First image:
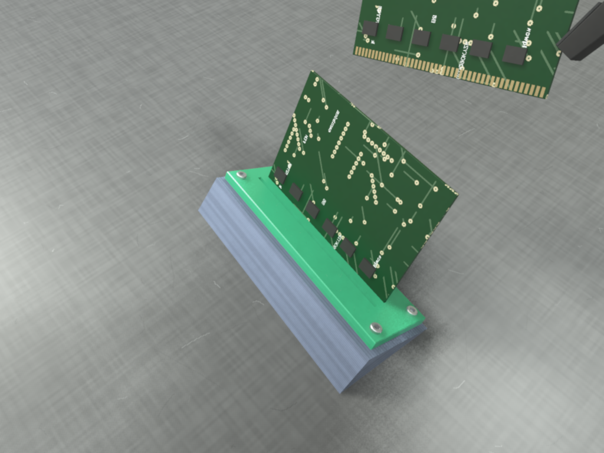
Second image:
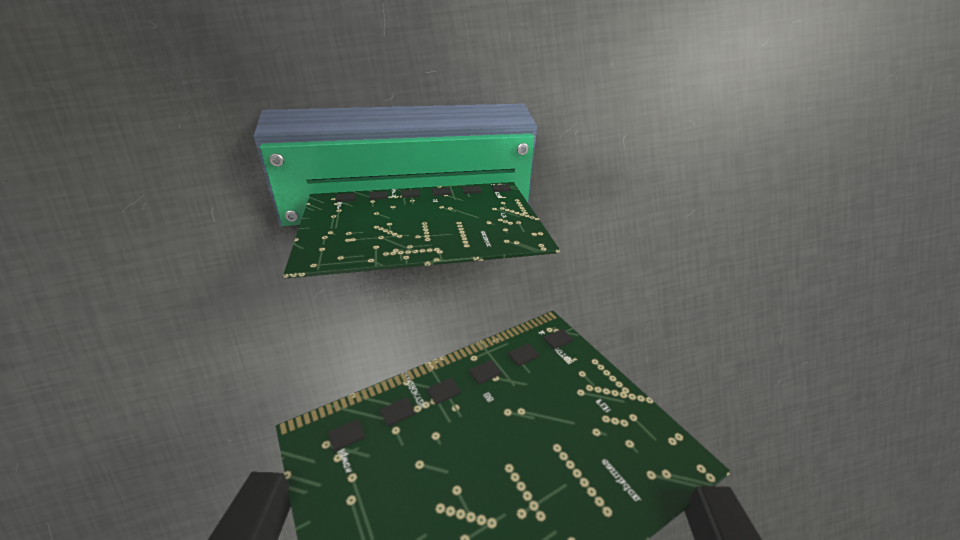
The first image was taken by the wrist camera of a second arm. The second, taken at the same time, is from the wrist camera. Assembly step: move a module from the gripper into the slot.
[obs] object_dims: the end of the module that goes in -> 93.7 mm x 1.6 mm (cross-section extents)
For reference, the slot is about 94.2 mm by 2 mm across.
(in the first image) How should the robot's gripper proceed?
Tilt the module's rear end 16° to the right and 10° toward the viewer, pivoting on its leading end. Shift the module 15.2 mm to the left and 21.2 mm toward the viewer. Then slide it straight in.
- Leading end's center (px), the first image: (437, 74)
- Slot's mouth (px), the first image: (312, 236)
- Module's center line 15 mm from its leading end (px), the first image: (446, 36)
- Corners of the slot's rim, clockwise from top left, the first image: (260, 179), (263, 179), (374, 302), (371, 303)
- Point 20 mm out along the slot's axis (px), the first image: (328, 205)
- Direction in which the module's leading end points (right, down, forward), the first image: [-0.15, 0.91, 0.39]
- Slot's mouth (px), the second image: (415, 175)
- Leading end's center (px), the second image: (435, 360)
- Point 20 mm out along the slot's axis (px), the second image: (418, 193)
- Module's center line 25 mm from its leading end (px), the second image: (474, 420)
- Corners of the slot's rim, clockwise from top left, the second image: (310, 179), (511, 168), (511, 172), (311, 183)
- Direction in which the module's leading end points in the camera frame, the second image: [-0.50, -0.50, 0.71]
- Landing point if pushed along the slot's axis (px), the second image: (415, 226)
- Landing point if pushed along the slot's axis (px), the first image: (350, 229)
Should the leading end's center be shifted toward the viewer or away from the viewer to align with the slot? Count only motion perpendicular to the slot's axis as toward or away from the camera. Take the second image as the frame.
Toward
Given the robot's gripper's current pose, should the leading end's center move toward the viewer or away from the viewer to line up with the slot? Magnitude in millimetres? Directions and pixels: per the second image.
25.8 mm toward
